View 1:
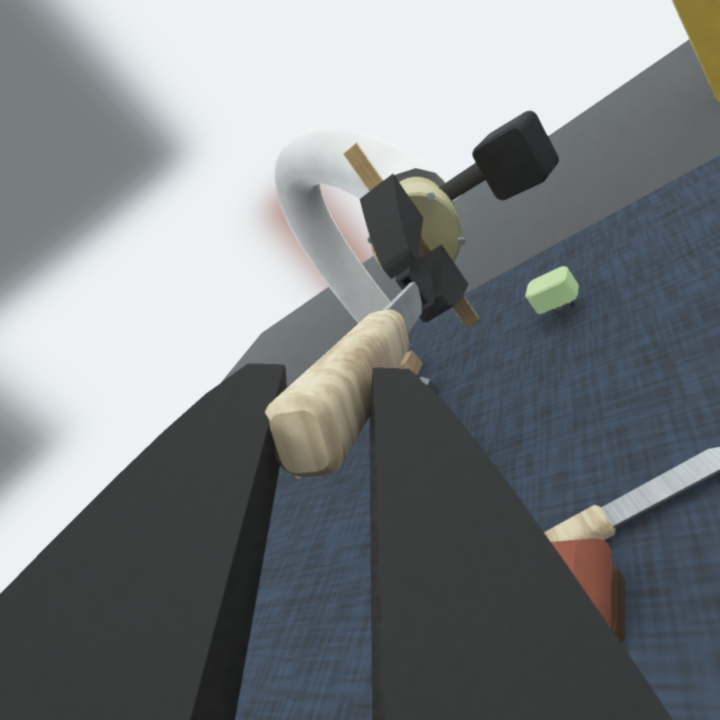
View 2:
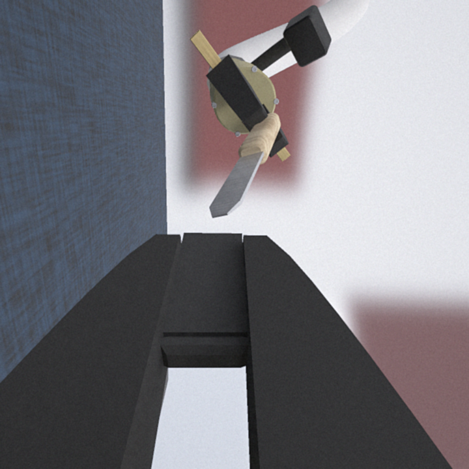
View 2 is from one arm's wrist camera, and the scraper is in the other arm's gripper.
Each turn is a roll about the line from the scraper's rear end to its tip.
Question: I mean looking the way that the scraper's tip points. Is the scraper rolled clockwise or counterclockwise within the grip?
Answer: Counterclockwise

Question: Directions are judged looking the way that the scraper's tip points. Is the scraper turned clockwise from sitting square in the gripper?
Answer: No

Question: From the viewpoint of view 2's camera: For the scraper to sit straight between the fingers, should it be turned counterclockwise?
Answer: Yes
